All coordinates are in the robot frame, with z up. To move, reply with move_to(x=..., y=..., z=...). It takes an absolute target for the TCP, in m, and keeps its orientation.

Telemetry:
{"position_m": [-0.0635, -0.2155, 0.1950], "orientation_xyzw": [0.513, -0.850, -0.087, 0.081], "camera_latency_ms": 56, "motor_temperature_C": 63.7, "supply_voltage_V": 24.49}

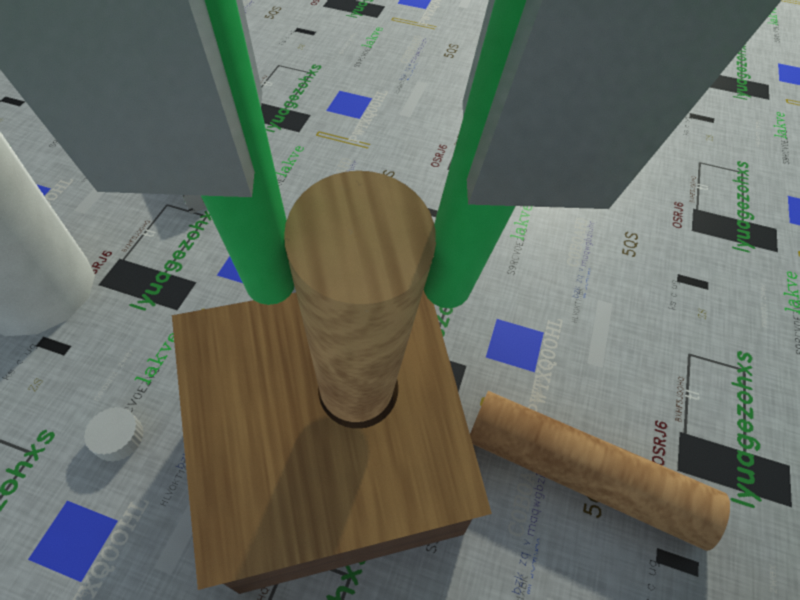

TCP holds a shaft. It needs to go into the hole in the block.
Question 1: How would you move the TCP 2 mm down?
move_to(x=-0.0635, y=-0.2155, z=0.1930)

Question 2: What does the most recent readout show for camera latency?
56 ms
